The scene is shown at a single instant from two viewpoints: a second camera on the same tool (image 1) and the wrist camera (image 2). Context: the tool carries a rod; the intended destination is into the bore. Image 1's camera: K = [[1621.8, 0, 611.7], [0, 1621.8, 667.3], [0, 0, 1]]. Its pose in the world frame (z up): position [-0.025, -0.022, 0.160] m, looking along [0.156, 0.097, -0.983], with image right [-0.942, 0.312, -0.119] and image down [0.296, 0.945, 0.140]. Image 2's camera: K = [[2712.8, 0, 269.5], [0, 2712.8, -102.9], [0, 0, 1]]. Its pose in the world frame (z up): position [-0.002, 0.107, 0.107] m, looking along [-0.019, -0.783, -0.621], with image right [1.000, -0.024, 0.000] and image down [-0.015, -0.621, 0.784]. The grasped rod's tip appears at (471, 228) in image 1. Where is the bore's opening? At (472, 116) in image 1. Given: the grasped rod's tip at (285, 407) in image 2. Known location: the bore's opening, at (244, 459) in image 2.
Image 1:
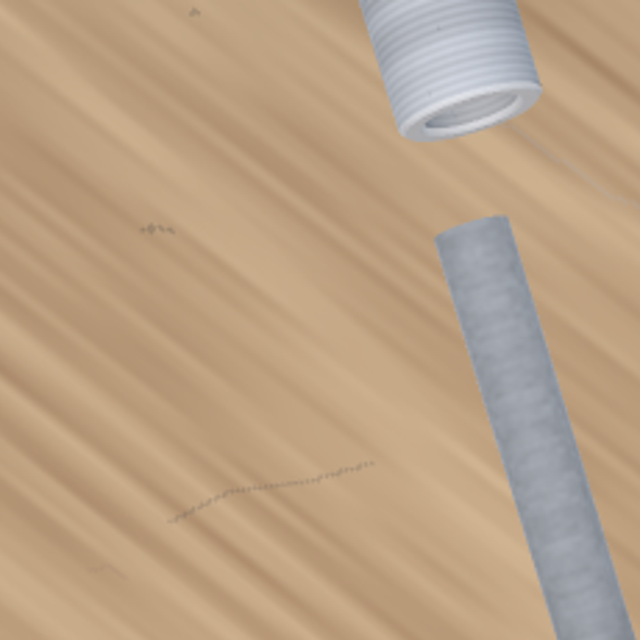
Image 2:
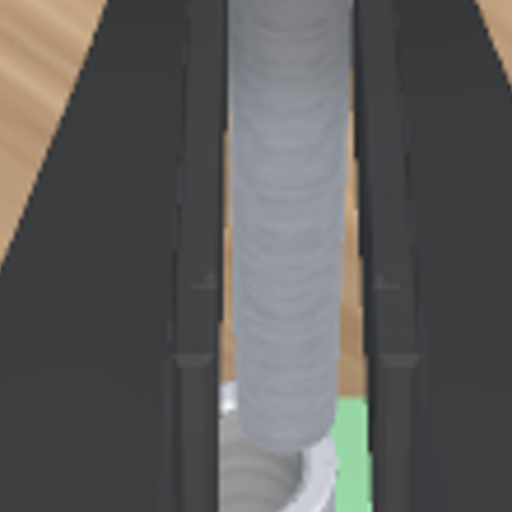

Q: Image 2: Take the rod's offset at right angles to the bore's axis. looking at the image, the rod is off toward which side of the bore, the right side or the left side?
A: the right side

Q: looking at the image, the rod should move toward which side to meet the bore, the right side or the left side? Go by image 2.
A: the left side

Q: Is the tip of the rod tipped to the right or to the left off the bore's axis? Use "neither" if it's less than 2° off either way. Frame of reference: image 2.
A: neither

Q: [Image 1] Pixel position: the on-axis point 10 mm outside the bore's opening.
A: (508, 236)

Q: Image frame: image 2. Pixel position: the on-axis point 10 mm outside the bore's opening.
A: (243, 385)

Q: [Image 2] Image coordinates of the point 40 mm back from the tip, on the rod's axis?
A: (289, 37)

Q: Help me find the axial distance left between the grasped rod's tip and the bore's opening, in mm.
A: 8.6 mm

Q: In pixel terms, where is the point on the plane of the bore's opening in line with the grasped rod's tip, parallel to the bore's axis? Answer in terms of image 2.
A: (285, 469)

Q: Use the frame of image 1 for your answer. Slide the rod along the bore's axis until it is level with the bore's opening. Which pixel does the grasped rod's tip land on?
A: (439, 125)
